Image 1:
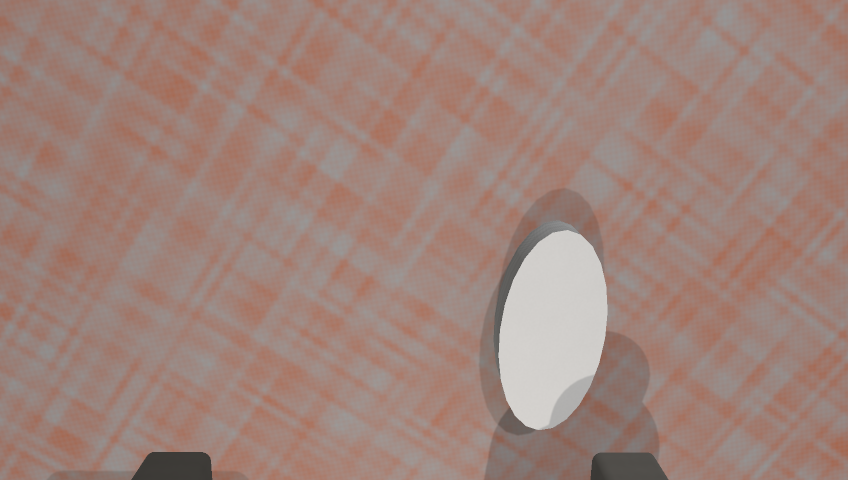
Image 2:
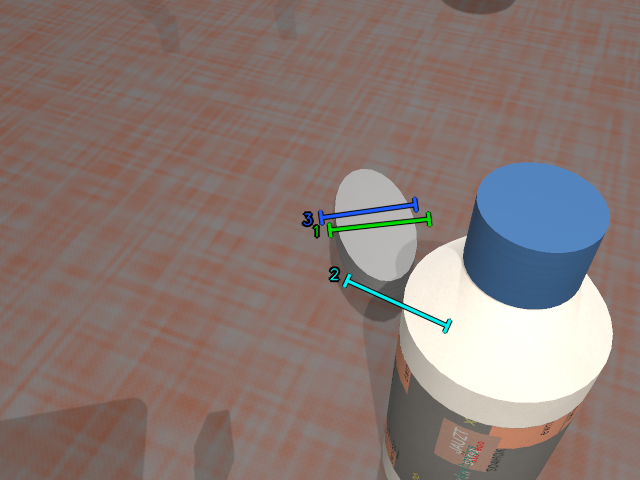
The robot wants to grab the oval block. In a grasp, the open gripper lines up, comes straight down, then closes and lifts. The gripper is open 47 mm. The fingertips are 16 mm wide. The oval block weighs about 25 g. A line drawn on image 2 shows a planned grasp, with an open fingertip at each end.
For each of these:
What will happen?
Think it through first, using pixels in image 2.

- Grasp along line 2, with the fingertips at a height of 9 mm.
Open fingertips: (347, 280) and (447, 326)
Way in: a finger hits the oval block at (355, 260).
Answer: A finger hits the oval block on the way in.
